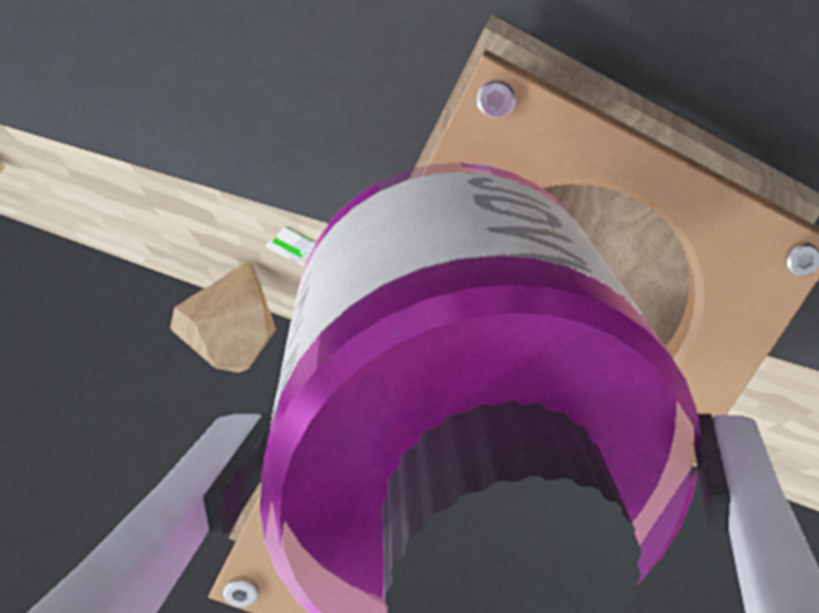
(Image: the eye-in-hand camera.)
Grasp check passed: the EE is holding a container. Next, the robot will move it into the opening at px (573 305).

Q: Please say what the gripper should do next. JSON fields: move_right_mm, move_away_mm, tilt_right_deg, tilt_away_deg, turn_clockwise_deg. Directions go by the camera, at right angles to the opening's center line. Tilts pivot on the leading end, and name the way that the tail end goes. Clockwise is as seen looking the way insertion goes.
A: {"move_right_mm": 20.5, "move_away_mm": 10.8, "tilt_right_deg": -11, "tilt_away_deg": 1, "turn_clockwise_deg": 0}
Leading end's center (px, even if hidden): (453, 299)
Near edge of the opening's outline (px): (583, 186)
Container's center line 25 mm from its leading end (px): (471, 380)
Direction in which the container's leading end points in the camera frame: [-0.26, -0.31, 0.91]
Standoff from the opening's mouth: 23.5 mm
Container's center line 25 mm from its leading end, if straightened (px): (433, 382)
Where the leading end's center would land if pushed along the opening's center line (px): (466, 245)
